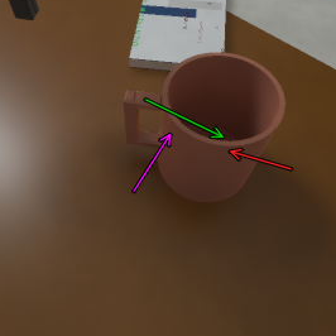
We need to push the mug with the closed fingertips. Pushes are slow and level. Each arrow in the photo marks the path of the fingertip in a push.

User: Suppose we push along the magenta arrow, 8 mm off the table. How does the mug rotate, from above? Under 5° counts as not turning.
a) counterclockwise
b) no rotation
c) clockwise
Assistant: c
